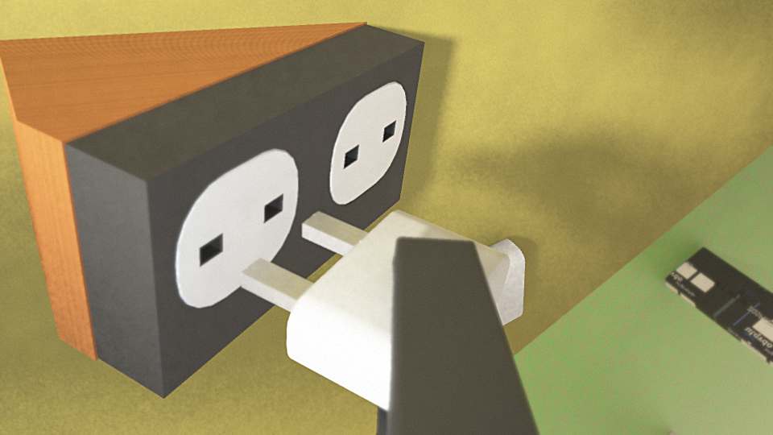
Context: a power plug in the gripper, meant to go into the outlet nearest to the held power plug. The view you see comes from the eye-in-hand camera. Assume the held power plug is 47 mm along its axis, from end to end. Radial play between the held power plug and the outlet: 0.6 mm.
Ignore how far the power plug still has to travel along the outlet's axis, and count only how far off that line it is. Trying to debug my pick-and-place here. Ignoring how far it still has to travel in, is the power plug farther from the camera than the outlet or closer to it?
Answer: Farther
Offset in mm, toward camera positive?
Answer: -1.0 mm
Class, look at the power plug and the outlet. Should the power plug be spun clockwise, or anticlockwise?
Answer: clockwise
